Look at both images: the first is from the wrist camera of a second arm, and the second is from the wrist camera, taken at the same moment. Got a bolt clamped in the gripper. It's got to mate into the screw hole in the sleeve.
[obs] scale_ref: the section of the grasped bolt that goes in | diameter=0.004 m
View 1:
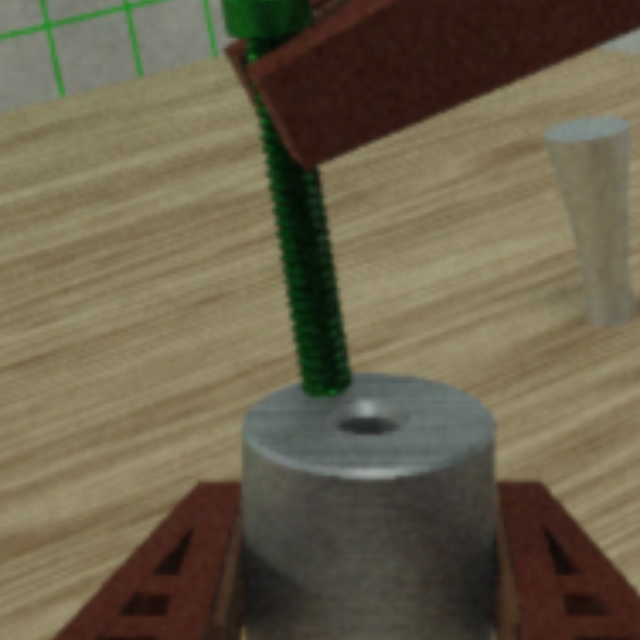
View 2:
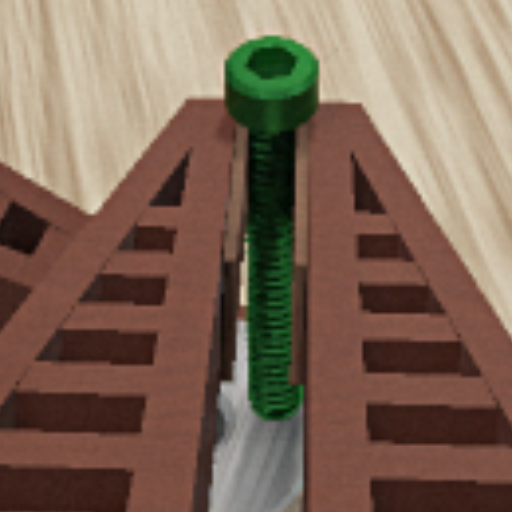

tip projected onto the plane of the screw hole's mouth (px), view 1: (327, 391)
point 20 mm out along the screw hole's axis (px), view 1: (368, 142)
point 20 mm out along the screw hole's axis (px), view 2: (194, 242)
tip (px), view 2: (275, 401)
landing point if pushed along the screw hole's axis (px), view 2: (275, 404)

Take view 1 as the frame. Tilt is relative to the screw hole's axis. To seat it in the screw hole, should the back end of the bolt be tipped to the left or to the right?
right

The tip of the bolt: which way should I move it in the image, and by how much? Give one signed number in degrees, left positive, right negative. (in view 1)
8°
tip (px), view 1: (327, 386)

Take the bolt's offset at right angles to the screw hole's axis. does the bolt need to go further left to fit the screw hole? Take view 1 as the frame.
no
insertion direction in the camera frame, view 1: [0.00, 0.98, 0.22]
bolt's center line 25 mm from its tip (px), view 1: (275, 61)

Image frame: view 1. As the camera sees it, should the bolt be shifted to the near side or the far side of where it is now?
the near side

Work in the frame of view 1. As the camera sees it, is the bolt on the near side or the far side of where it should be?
the far side
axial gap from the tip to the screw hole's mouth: 0.4 mm

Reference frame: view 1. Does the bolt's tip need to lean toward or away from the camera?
It needs to lean toward the camera.

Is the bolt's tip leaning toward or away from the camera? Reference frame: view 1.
It's leaning away from the camera.
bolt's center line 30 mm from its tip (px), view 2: (271, 69)
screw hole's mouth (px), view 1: (368, 417)
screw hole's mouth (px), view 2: (195, 419)

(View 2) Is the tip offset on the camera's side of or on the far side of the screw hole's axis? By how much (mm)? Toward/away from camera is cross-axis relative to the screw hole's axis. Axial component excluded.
far side, 1.3 mm

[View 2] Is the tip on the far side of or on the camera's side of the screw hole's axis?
far side

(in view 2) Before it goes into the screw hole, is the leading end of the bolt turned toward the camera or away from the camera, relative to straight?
toward

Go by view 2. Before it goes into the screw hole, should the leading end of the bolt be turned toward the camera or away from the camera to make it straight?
away
